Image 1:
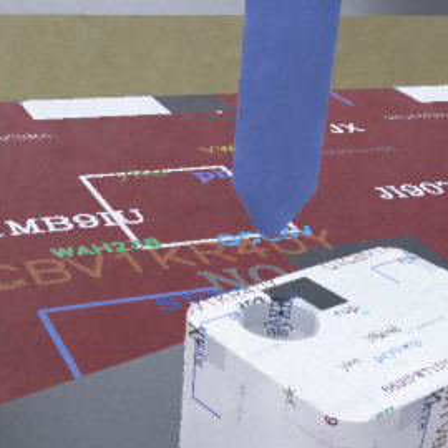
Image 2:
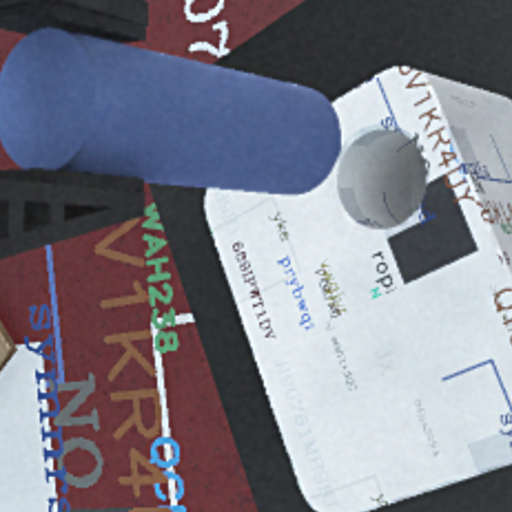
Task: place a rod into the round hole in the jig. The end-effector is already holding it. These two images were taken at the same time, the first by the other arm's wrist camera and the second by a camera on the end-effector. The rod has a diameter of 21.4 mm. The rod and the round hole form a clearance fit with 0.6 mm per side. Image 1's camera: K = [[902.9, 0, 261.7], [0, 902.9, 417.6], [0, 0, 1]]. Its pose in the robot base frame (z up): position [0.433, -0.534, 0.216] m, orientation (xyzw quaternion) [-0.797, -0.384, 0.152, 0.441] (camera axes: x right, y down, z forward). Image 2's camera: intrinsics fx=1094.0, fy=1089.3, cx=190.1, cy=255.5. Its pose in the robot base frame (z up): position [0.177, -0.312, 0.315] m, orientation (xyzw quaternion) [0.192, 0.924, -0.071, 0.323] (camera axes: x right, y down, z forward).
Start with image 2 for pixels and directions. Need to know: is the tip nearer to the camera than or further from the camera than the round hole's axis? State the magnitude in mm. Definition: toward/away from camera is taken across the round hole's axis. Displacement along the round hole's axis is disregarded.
1 mm nearer

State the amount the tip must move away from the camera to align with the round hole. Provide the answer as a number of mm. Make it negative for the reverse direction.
1
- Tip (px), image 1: (268, 231)
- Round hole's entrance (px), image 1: (279, 317)
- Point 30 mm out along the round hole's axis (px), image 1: (292, 213)
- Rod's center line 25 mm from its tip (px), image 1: (279, 135)
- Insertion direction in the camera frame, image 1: [-0.10, 0.82, 0.57]
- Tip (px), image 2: (328, 146)
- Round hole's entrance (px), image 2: (378, 179)
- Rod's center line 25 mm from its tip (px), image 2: (257, 135)
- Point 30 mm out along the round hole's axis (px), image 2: (305, 170)
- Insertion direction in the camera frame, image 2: [0.62, 0.01, 0.78]
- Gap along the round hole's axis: 24 mm
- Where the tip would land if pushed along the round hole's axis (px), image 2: (386, 155)
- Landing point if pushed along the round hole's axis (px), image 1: (259, 315)
